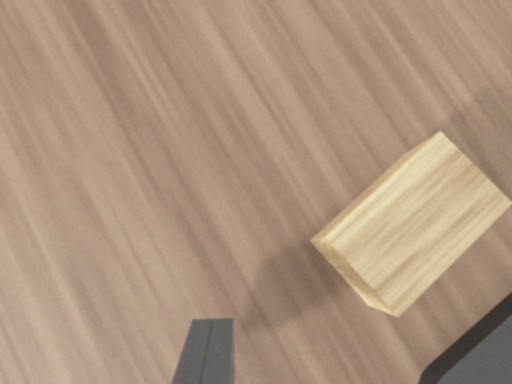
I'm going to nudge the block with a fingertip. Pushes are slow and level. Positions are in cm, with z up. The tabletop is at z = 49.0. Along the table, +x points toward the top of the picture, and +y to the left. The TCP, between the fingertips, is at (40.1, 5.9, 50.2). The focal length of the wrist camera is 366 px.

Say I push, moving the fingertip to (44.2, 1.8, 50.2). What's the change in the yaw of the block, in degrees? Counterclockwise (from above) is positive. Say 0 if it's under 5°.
-29

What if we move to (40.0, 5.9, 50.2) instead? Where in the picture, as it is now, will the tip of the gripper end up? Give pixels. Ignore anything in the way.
(214, 348)

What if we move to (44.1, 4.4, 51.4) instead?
(270, 203)

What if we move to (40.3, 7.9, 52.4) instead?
(123, 357)

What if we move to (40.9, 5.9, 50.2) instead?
(217, 316)
